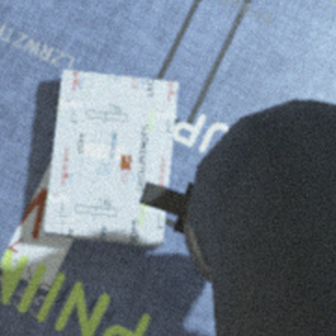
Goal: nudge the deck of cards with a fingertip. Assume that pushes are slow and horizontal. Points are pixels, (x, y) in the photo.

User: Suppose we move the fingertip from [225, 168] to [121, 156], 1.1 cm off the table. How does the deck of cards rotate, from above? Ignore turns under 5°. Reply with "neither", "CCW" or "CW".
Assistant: neither
